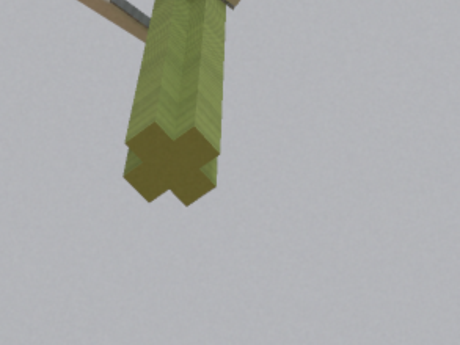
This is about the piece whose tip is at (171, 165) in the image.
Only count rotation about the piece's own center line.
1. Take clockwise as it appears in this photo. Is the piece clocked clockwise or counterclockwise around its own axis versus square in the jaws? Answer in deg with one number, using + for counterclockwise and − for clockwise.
-15
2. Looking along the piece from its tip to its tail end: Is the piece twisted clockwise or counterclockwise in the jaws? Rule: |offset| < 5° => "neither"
Clockwise
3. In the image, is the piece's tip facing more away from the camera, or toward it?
Toward
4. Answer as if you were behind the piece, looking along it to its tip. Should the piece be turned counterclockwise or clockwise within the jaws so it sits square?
Clockwise
